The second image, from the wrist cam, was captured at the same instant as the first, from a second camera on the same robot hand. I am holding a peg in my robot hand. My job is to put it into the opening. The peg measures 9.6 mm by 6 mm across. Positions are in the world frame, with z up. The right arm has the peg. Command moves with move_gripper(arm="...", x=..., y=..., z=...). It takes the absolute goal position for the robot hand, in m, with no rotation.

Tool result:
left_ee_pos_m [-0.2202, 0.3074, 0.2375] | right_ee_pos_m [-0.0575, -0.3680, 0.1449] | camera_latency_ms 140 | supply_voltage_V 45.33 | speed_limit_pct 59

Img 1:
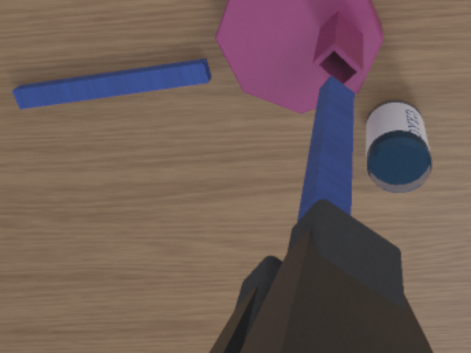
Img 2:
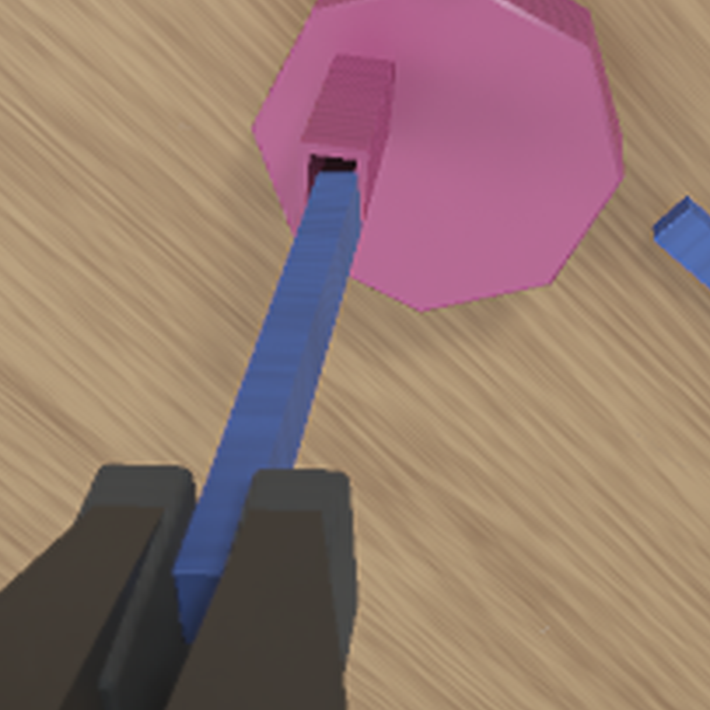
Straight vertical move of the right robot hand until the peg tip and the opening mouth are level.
move_gripper(arm="right", x=-0.0575, y=-0.3680, z=0.1359)

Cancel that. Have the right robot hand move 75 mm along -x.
move_gripper(arm="right", x=-0.1325, y=-0.3680, z=0.1449)
